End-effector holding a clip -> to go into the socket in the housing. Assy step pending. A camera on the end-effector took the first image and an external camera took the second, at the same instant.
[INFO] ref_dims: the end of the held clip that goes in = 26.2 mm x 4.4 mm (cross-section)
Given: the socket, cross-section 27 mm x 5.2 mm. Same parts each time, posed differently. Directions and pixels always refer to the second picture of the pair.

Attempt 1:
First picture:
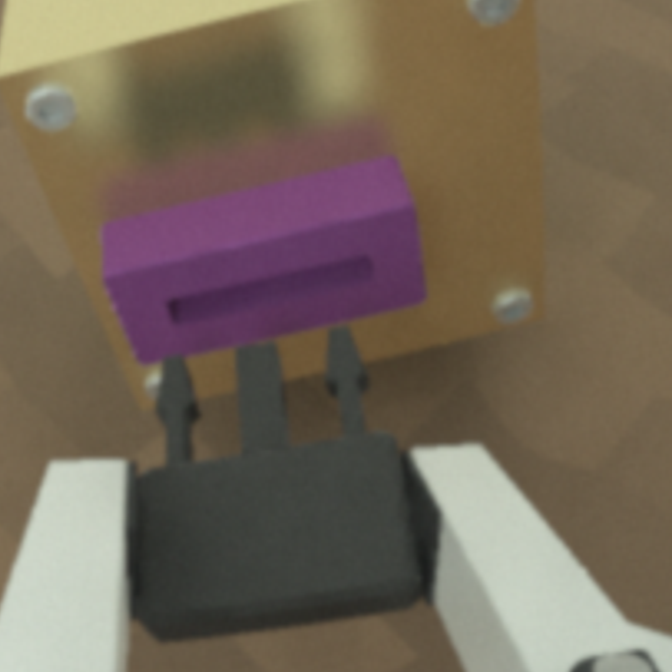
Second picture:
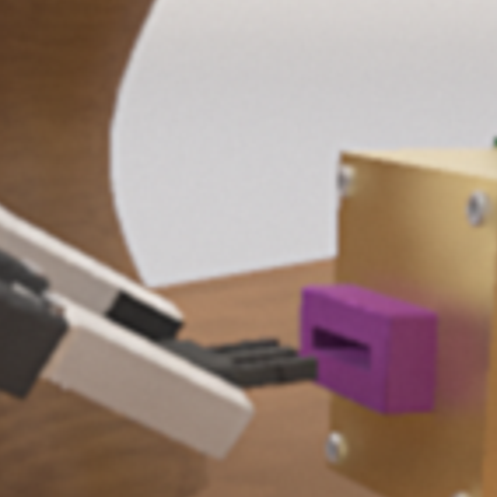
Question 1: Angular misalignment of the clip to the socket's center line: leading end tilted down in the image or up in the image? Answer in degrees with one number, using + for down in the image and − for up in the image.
-4
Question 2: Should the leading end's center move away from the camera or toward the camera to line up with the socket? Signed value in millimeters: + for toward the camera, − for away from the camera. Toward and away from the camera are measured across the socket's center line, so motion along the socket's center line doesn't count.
3.3
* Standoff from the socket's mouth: 7.9 mm

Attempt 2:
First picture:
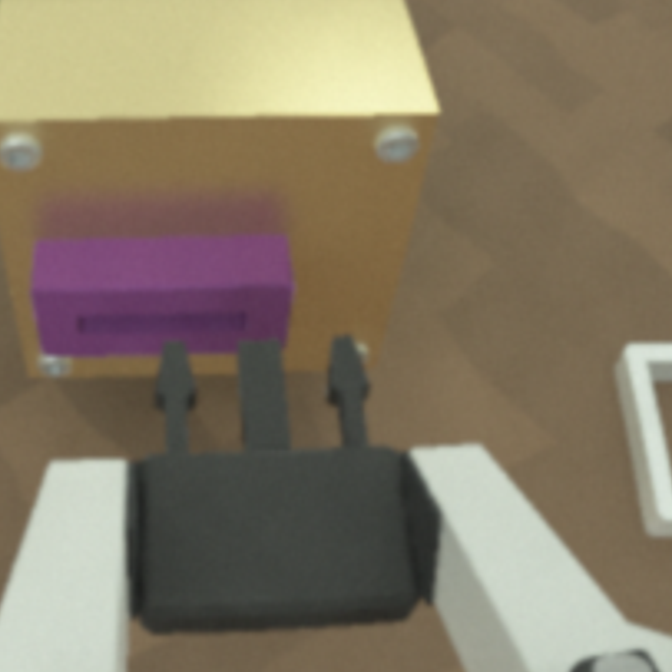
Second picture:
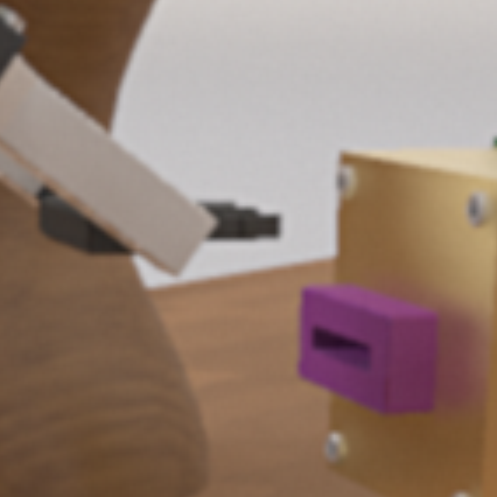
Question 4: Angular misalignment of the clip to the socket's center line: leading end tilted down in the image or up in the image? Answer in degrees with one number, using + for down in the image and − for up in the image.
0
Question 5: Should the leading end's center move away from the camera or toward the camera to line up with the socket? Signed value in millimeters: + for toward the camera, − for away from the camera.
-15.6
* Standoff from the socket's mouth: 23.3 mm

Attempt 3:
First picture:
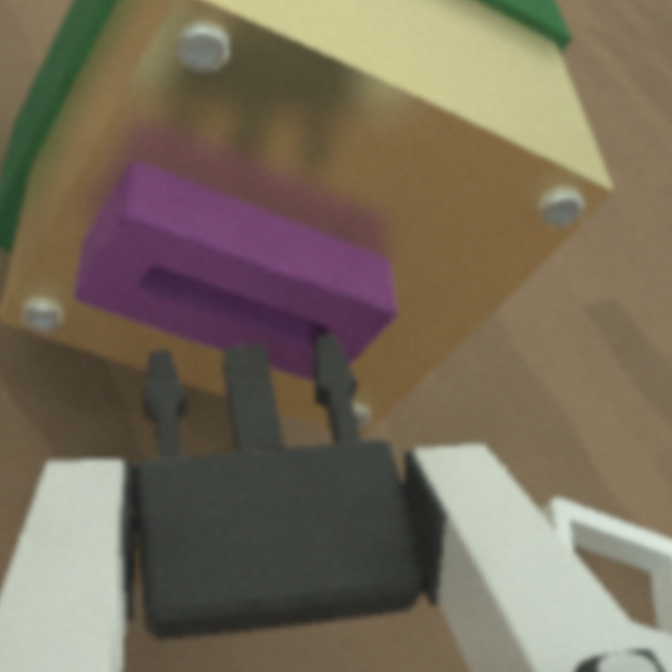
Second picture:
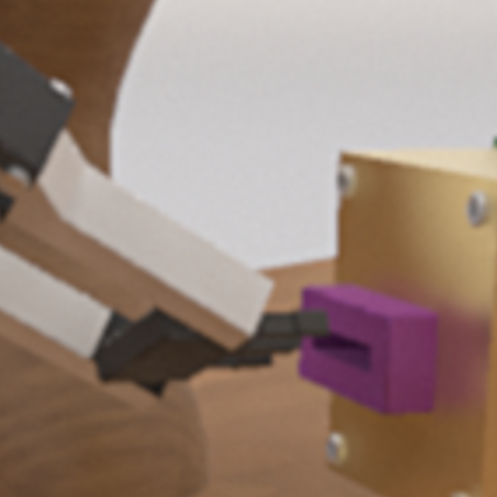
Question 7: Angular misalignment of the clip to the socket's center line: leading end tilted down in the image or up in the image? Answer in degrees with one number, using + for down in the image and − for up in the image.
1
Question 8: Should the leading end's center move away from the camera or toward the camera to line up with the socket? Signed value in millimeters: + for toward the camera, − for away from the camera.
-0.3
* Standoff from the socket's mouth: 9.3 mm

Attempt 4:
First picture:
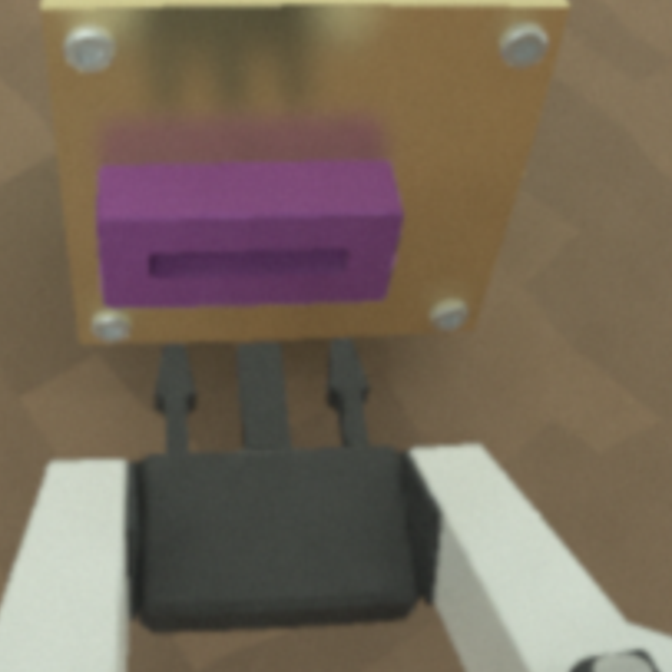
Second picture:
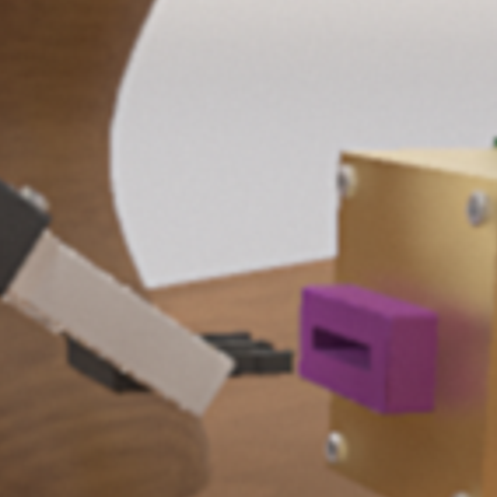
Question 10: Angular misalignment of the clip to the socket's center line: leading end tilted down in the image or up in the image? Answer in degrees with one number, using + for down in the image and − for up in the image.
0
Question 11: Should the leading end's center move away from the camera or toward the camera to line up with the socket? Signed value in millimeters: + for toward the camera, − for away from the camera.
0.0
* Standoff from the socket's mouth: 14.7 mm

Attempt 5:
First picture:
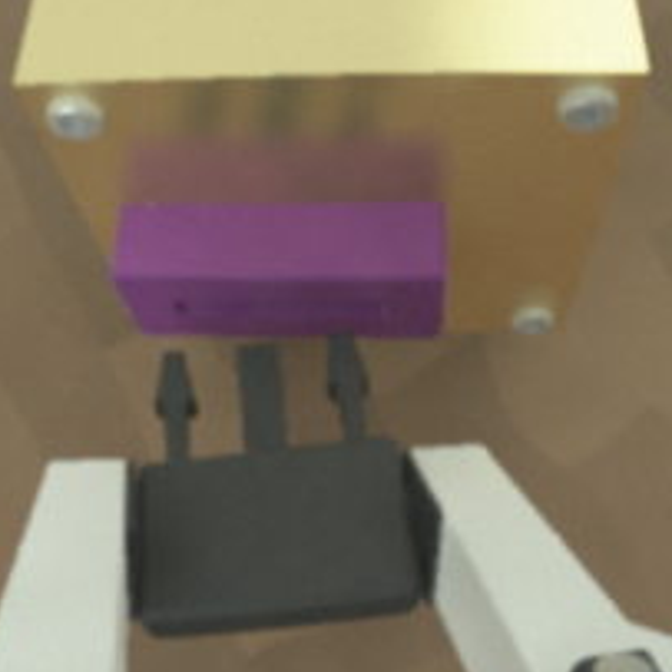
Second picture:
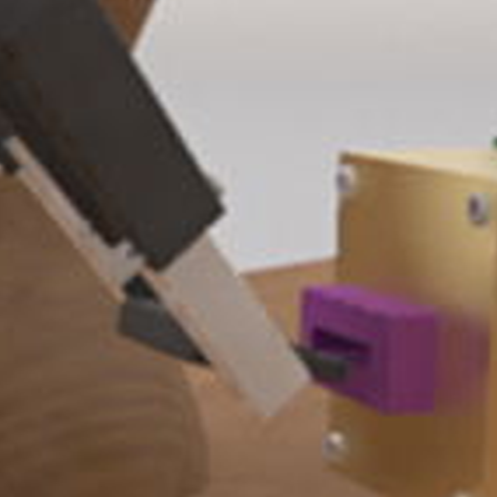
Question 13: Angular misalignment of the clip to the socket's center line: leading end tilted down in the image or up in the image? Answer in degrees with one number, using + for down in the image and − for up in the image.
12
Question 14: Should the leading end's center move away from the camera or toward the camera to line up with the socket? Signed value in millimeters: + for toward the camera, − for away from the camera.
3.5
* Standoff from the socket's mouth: 4.6 mm

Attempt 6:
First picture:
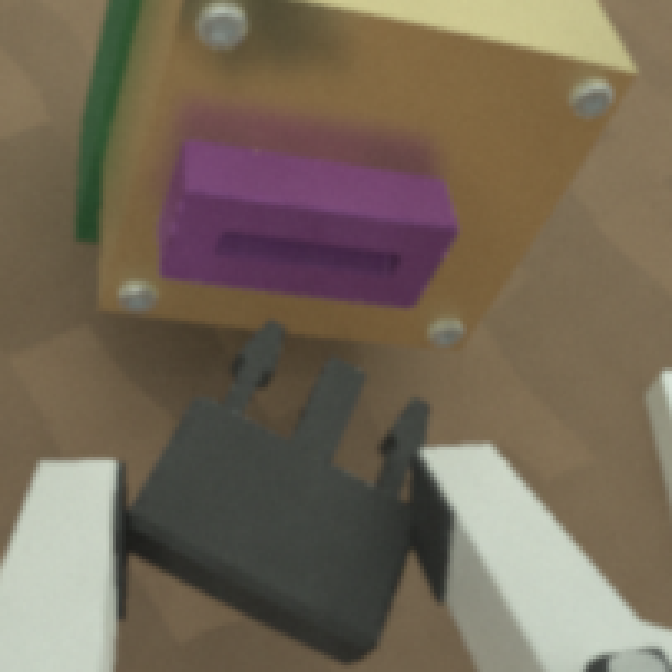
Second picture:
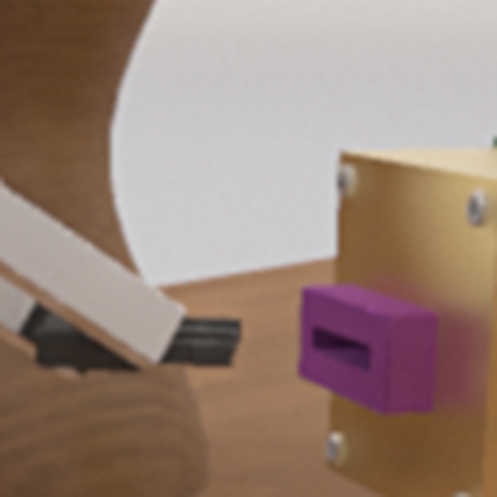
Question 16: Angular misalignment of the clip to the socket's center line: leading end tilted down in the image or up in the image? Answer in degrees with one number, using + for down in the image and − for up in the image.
6
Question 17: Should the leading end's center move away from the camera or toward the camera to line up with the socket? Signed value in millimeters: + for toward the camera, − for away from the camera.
-1.7
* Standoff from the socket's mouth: 22.0 mm
